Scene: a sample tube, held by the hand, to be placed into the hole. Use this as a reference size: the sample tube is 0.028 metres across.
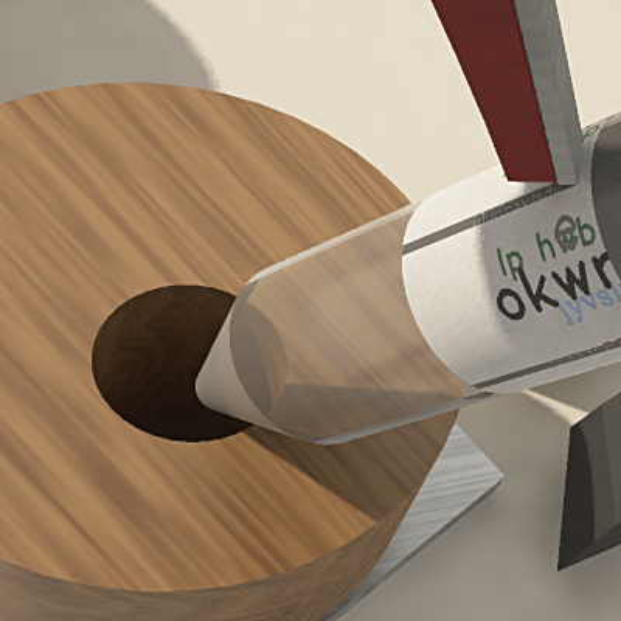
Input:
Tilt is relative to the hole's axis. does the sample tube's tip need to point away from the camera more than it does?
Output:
no

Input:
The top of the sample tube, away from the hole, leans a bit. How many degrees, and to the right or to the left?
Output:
31° to the right

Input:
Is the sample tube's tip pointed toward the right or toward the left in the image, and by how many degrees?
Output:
Toward the left, 31°

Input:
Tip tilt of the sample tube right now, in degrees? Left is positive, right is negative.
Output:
+31°

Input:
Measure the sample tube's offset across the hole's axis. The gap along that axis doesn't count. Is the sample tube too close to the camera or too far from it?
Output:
Too close

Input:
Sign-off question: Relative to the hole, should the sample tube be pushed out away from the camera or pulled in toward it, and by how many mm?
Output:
Out away from the camera, 6 mm

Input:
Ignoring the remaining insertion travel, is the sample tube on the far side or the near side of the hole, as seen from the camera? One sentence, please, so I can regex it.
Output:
It is on the near side.

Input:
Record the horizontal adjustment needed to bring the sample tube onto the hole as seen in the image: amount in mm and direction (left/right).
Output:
4 mm left

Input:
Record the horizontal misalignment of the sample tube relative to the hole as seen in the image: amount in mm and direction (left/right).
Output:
4 mm right

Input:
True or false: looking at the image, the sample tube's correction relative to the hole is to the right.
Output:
False
